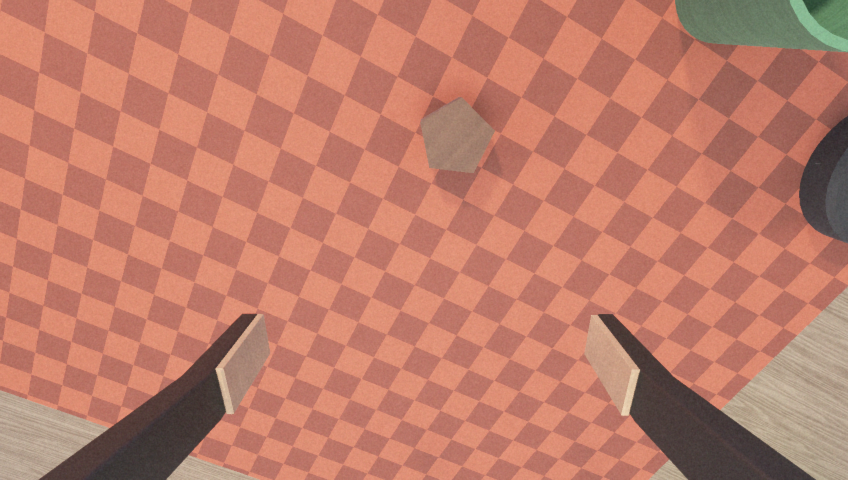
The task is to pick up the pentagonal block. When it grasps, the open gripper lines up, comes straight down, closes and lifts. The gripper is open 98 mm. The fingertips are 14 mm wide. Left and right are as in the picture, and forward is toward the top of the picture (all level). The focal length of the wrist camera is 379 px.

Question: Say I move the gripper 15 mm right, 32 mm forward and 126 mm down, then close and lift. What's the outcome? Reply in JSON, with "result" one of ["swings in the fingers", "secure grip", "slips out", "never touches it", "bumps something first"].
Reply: {"result": "secure grip"}

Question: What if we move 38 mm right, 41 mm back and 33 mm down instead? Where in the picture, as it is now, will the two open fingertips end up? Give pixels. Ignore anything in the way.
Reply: (401, 371) and (632, 371)

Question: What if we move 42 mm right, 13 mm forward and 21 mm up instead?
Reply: (399, 338) and (804, 339)

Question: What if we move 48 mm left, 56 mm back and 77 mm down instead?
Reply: (250, 336) and (427, 336)

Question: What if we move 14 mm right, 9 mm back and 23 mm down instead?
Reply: (332, 318) and (596, 319)

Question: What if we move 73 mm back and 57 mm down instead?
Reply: (331, 387) and (521, 388)

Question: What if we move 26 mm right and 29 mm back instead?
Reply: (357, 406) and (651, 407)

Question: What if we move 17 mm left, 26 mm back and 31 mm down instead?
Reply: (266, 341) and (506, 342)

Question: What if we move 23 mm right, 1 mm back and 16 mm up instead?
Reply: (331, 371) and (697, 372)
